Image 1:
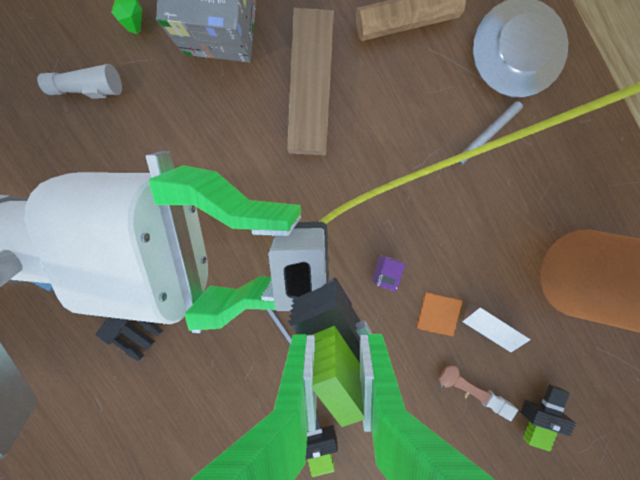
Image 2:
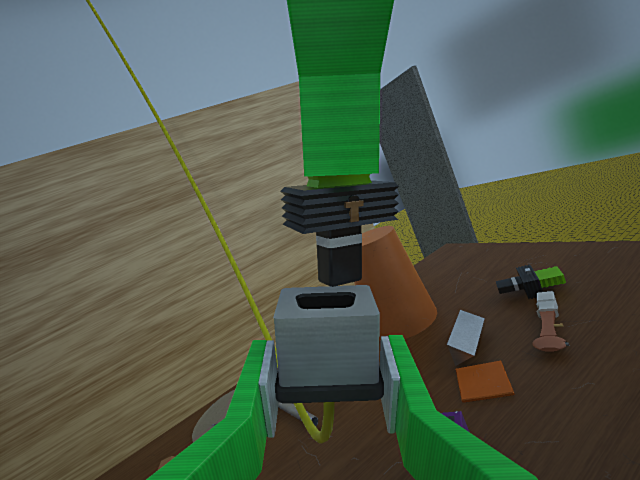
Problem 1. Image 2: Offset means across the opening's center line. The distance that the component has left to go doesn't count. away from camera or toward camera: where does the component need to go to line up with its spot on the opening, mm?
toward camera, 17.1 mm

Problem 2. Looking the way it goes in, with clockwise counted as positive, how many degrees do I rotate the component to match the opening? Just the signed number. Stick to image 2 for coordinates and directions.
+26.5

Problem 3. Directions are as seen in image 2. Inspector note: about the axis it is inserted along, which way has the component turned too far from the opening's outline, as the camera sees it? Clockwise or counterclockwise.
counterclockwise

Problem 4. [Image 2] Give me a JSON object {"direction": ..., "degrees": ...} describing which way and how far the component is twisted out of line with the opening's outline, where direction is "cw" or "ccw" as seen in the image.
{"direction": "ccw", "degrees": 26.5}

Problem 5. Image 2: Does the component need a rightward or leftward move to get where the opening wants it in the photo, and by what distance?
Leftward, 5.9 mm

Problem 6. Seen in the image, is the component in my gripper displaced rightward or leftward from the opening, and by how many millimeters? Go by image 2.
Rightward, 5.9 mm
